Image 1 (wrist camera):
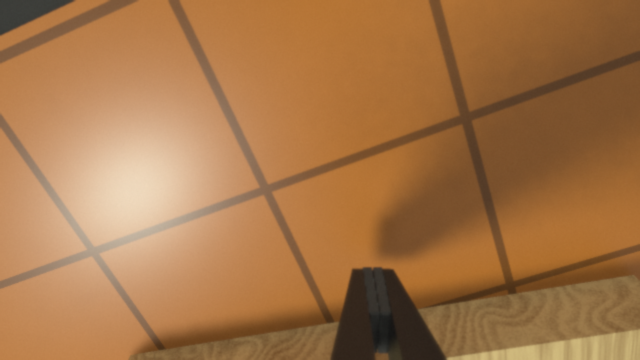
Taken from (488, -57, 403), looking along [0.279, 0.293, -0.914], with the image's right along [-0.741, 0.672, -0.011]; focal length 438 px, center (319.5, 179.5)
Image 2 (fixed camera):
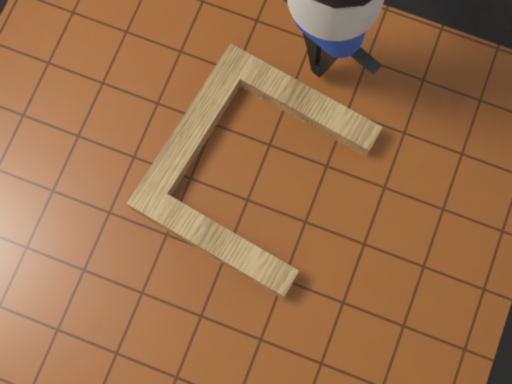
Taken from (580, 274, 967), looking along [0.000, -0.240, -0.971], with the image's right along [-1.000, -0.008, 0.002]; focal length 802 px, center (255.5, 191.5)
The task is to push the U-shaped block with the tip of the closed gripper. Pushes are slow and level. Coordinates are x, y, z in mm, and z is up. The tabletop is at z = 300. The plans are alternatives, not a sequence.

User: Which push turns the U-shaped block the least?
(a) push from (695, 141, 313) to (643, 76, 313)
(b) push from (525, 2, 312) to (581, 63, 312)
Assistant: (b)

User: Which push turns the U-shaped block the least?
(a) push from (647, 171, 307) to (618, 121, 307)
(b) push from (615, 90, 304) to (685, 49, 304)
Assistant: (a)

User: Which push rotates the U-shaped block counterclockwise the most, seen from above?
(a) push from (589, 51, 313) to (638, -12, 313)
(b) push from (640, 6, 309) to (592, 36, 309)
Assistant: (a)

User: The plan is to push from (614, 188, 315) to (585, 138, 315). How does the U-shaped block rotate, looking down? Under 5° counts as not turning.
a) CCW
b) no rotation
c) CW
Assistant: a

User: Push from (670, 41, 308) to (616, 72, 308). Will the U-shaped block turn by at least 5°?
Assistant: No

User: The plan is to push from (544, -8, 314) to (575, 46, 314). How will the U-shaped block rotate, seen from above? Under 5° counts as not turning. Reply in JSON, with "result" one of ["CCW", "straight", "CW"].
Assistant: {"result": "straight"}
